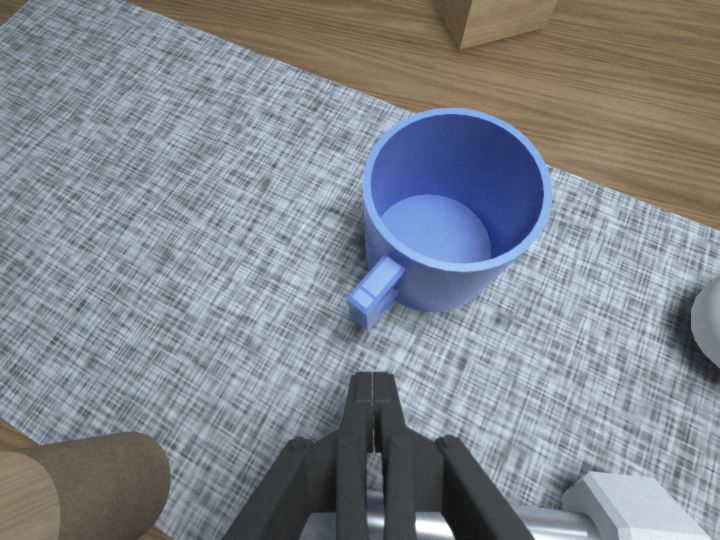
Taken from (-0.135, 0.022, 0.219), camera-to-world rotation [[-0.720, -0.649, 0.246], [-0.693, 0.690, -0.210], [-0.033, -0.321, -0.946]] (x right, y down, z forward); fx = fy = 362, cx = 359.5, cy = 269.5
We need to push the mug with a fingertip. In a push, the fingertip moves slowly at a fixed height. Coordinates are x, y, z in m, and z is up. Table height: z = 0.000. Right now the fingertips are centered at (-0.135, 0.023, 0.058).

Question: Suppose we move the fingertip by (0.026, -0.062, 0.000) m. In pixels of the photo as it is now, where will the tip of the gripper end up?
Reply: (423, 255)

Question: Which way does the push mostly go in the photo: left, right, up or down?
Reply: up

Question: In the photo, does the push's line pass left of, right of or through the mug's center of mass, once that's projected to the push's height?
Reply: Through it

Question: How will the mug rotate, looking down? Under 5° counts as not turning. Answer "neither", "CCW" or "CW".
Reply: neither

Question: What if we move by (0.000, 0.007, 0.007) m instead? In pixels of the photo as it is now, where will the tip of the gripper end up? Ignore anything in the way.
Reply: (360, 409)

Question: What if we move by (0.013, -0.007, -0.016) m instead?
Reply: (361, 363)

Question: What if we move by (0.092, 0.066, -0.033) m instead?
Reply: (161, 362)

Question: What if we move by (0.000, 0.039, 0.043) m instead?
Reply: (278, 501)

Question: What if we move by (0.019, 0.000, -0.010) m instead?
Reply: (342, 364)

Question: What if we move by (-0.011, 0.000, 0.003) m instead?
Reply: (392, 414)

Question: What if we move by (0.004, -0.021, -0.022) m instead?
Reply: (396, 357)
